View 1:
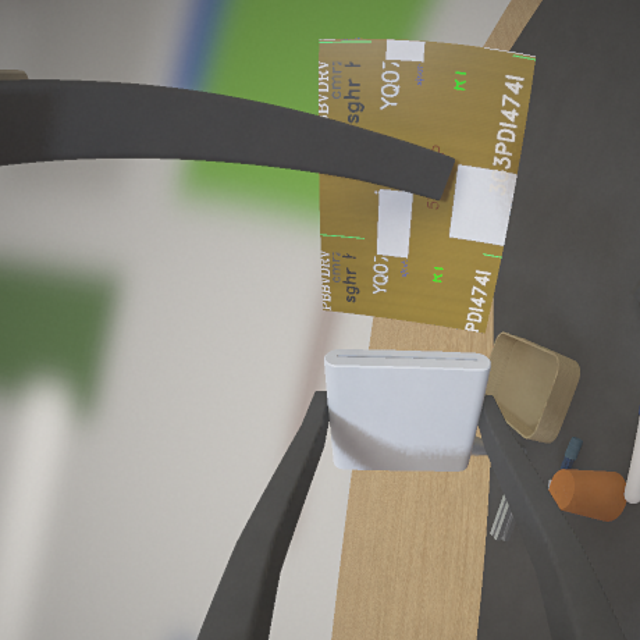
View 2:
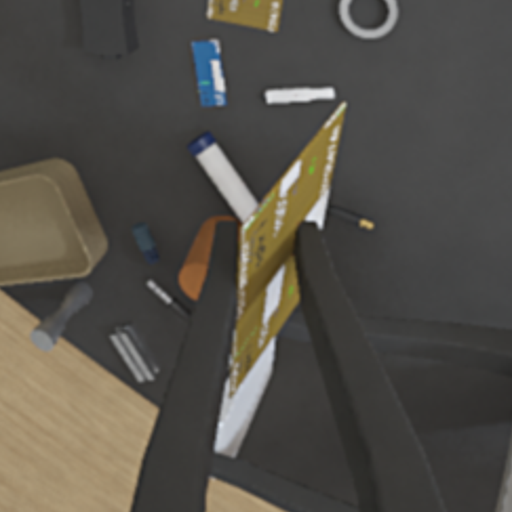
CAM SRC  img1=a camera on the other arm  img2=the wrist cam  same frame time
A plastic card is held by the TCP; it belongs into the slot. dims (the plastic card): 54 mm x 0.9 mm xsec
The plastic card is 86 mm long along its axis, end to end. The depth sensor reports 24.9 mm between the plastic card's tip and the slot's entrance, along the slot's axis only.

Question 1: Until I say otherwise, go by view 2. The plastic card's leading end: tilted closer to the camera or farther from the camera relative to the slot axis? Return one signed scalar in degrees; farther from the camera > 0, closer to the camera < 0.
-0.8
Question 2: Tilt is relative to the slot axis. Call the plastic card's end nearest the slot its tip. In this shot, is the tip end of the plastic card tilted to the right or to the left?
It's tilted to the left.
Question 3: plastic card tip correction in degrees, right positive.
2.2
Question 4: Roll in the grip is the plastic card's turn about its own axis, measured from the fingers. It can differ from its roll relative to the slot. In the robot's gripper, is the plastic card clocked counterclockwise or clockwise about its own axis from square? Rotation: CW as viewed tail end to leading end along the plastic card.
clockwise
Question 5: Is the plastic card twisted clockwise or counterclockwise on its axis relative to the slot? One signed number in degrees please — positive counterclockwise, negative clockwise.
-9.8
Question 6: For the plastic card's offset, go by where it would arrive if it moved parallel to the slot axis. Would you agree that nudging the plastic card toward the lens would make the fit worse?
Yes
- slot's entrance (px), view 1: (408, 357)
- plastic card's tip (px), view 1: (403, 320)
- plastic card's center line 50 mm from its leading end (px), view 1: (415, 169)
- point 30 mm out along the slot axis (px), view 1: (412, 287)
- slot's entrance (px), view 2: (237, 353)
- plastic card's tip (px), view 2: (271, 339)
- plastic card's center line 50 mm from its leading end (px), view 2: (285, 249)
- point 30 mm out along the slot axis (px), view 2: (238, 311)
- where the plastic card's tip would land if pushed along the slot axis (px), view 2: (268, 372)
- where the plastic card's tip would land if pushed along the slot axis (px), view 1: (400, 379)
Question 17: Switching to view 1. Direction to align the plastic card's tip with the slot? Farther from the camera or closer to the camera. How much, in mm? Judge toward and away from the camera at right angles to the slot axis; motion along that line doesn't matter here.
farther, 13.8 mm
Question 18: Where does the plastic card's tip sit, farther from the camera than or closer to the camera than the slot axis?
closer
